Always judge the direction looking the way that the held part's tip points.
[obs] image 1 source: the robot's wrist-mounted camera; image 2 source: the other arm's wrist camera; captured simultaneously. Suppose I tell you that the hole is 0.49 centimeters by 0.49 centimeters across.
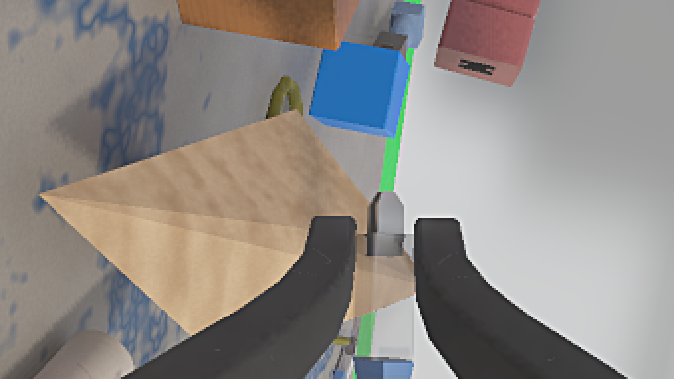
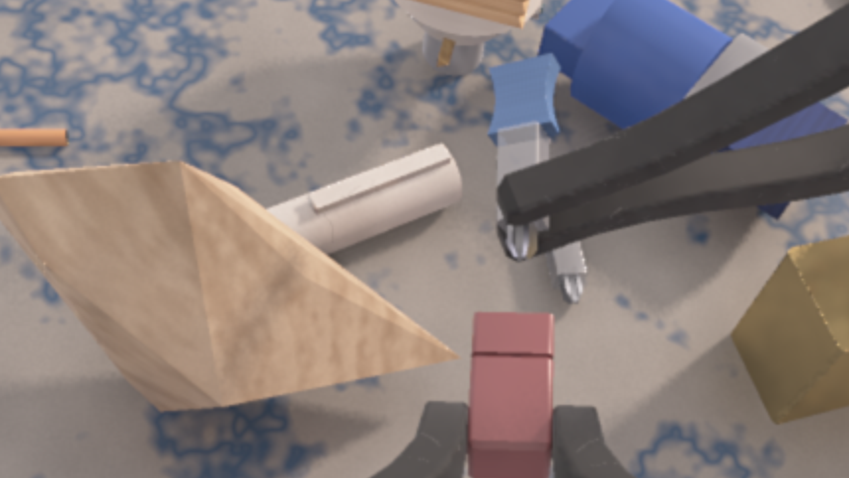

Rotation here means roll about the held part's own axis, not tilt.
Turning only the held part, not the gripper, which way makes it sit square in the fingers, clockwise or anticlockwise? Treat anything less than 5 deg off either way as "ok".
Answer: anticlockwise
